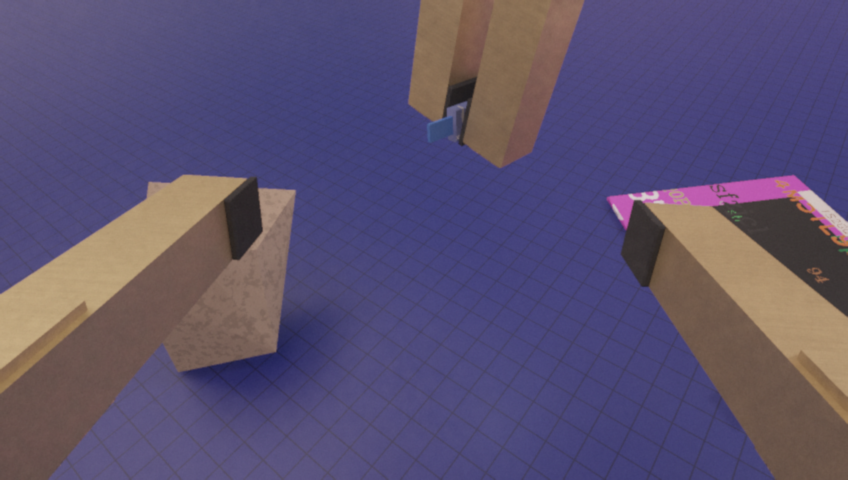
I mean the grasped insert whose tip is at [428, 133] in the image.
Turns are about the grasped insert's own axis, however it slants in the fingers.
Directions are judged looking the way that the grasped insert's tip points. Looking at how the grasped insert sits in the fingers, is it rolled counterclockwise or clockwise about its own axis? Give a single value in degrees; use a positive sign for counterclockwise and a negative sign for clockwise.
-16
